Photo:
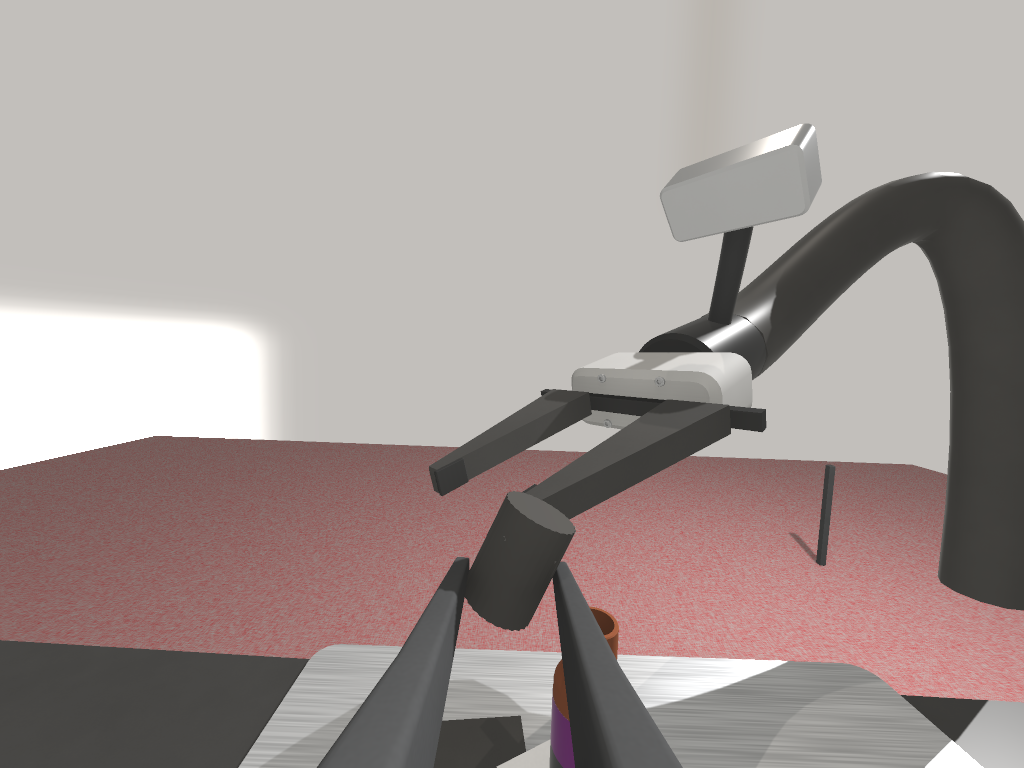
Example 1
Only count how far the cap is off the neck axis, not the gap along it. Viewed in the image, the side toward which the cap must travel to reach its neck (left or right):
Right
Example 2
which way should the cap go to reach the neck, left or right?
right
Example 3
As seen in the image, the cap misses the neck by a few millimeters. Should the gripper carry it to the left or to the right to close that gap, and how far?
To the right, 21.8 mm
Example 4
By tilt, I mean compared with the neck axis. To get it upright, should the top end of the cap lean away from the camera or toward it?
toward
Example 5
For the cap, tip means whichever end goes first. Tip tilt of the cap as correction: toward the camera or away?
As correction, the tip should be tilted 4° away from the camera.
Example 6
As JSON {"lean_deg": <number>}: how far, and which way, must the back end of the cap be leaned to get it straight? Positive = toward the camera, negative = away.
{"lean_deg": 4}
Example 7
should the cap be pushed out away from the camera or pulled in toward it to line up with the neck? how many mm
pushed out away from the camera, 3.7 mm
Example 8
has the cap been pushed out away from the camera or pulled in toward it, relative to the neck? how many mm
pulled in toward the camera, 3.7 mm
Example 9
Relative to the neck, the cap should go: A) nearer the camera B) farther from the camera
B
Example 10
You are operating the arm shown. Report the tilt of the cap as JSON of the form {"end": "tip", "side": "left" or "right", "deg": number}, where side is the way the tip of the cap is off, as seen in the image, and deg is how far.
{"end": "tip", "side": "left", "deg": 24}
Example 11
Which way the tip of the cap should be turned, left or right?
It should be turned to the right.
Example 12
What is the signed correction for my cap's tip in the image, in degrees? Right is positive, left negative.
24°
